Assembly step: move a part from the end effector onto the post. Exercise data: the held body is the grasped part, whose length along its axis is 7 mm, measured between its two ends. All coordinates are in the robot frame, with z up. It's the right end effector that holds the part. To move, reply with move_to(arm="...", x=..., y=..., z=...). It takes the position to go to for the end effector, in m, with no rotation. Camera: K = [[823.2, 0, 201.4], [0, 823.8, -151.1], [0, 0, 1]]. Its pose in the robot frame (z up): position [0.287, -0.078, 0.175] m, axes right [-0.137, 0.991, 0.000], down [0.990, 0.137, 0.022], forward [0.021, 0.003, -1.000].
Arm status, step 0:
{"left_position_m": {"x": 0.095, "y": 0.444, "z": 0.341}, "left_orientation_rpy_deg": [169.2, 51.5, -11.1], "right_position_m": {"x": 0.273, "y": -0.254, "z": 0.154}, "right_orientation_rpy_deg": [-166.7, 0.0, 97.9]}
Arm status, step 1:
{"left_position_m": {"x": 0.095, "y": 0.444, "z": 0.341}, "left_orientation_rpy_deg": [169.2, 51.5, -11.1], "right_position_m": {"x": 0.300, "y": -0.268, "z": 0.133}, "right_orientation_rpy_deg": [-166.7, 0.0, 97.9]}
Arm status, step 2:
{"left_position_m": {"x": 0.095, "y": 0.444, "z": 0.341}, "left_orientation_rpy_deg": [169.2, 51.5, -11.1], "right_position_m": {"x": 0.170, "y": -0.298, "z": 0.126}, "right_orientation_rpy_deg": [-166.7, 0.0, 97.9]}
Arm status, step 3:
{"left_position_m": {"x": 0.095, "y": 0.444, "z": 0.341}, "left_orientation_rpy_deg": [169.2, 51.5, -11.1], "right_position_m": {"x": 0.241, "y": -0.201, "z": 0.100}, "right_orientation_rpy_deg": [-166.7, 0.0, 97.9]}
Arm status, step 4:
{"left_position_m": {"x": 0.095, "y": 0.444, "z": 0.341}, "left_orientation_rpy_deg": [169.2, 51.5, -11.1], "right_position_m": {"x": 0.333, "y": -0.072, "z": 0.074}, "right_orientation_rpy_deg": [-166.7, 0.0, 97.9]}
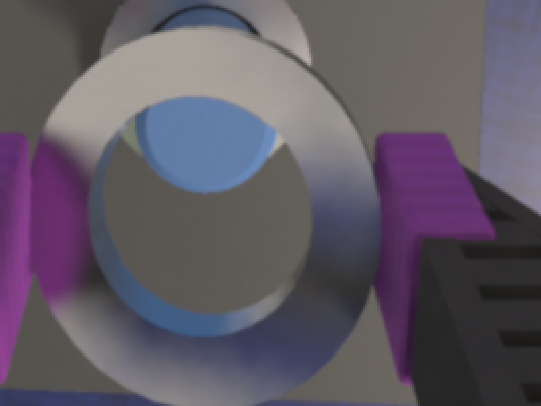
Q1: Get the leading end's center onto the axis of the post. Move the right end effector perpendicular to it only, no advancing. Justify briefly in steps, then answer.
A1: Now at {"x": 0.333, "y": -0.072, "z": 0.074}
Move by {"x": 0.002, "y": 0.000, "z": 0.000}
x: 0.333 + 0.002 = 0.335
y: -0.072 + 0.000 = -0.072
z: 0.074 + 0.000 = 0.074
=> move_to(arm="right", x=0.335, y=-0.072, z=0.074)
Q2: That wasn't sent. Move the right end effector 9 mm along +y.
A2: move_to(arm="right", x=0.333, y=-0.063, z=0.074)
